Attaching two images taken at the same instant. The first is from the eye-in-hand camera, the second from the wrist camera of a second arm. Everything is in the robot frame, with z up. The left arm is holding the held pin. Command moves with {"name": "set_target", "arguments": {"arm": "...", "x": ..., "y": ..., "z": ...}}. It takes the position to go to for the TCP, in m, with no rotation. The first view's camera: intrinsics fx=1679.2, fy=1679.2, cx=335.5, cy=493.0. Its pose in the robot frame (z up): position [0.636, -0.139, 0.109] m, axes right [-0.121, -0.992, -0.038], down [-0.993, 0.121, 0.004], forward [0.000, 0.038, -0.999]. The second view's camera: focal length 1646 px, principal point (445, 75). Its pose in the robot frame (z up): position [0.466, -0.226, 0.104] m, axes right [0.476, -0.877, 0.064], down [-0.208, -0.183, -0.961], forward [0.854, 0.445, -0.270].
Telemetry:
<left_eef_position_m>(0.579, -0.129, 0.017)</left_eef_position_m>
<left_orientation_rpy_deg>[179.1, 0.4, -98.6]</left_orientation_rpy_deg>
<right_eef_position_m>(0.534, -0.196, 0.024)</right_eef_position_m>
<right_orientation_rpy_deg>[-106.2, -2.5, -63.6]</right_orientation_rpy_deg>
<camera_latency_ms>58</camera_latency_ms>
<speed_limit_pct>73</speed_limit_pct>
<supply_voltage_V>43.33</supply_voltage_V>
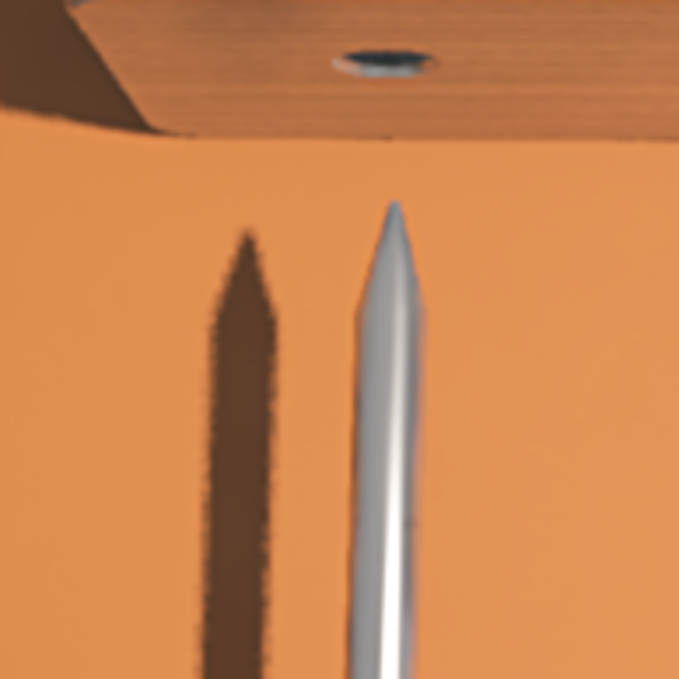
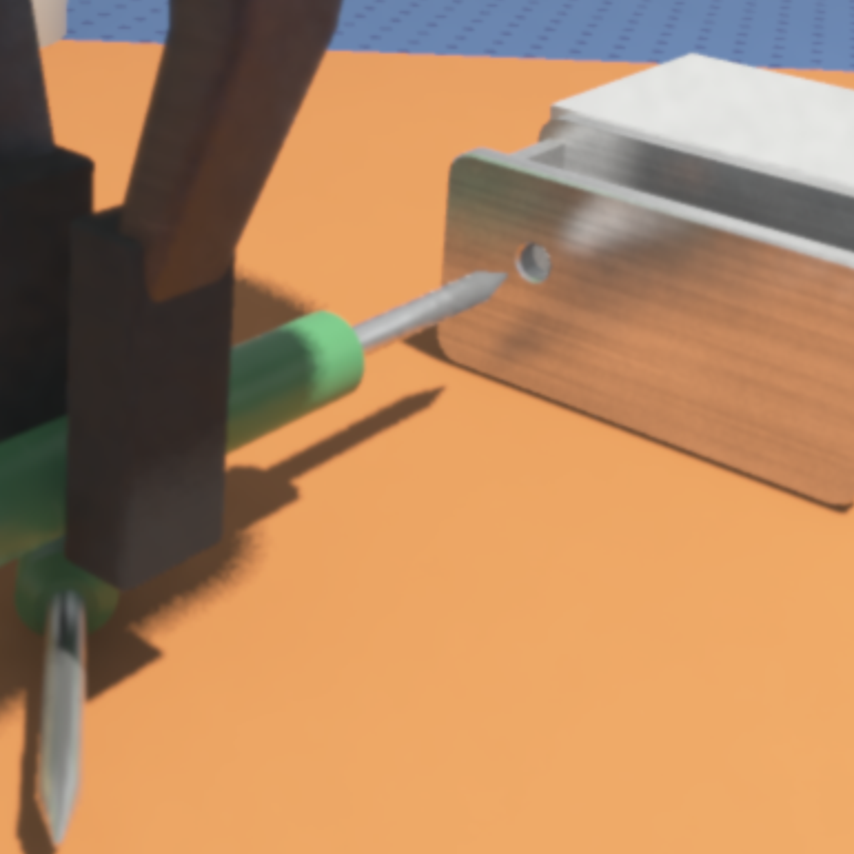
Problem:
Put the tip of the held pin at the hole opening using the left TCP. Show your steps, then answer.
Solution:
Now at (0.579, -0.129, 0.017)
Move by (0.007, 0.000, -0.001)
x: 0.579 + 0.007 = 0.586
y: -0.129 + 0.000 = -0.129
z: 0.017 - 0.001 = 0.016
Answer: {"name": "set_target", "arguments": {"arm": "left", "x": 0.586, "y": -0.129, "z": 0.016}}
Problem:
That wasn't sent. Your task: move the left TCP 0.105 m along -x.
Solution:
{"name": "set_target", "arguments": {"arm": "left", "x": 0.474, "y": -0.129, "z": 0.017}}
